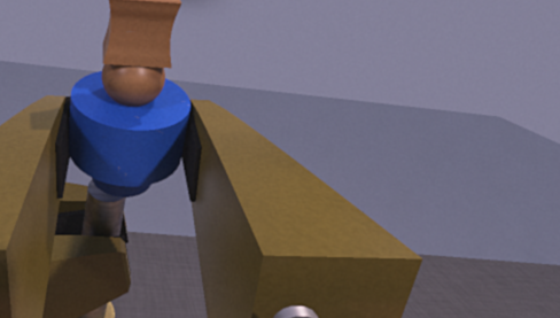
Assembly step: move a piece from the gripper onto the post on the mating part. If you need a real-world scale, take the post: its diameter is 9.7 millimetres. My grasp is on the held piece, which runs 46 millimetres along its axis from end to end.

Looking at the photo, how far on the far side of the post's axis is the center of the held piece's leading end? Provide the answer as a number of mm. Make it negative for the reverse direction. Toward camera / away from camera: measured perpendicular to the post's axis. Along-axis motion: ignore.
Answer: -1
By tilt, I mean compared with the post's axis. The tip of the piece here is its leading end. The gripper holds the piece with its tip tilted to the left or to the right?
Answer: The tip is tilted to the right.
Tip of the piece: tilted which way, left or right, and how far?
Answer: 2° to the right
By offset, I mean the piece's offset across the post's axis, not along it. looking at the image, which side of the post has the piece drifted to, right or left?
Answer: right
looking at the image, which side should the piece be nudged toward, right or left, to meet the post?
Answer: left
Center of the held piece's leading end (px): [121, 177]
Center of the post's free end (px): [107, 188]
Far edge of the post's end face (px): [109, 176]
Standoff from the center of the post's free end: 5 mm
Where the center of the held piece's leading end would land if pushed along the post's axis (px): [119, 193]
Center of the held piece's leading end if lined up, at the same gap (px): [110, 172]
